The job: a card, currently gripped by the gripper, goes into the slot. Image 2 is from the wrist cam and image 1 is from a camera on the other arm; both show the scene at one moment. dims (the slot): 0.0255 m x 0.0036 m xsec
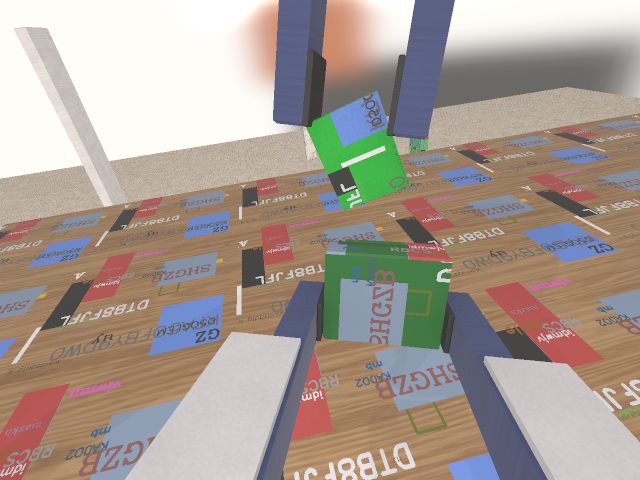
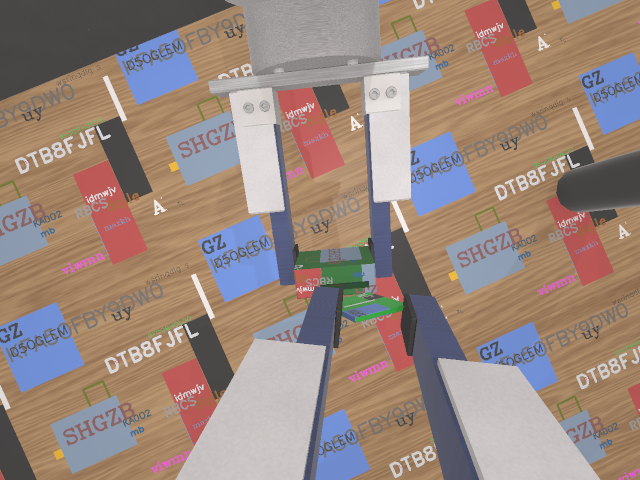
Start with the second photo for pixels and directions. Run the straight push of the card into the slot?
Not yet. Swing the card's tail end 24° to the left and 12° further from the camera, pivoting on its leading end. Then push it straight in.
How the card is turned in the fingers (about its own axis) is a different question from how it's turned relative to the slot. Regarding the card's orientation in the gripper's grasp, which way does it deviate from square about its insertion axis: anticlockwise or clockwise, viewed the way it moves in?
Anticlockwise
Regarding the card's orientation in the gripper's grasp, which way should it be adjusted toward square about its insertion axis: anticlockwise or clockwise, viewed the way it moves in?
Clockwise
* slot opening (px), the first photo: (373, 244)
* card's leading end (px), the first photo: (375, 197)
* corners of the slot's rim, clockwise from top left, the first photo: (338, 240), (408, 245), (409, 248), (338, 244)
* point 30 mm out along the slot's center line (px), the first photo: (379, 160)
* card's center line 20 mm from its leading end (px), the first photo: (354, 144)
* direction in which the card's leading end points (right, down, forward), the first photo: [0.41, 0.81, 0.42]
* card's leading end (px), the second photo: (346, 299)
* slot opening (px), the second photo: (344, 286)
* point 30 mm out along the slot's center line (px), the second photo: (347, 312)
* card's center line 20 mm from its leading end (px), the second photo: (367, 307)
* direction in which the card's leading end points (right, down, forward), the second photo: [-0.36, -0.01, 0.93]
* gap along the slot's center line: 17.4 mm
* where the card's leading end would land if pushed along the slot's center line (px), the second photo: (345, 285)
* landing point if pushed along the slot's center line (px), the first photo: (372, 244)
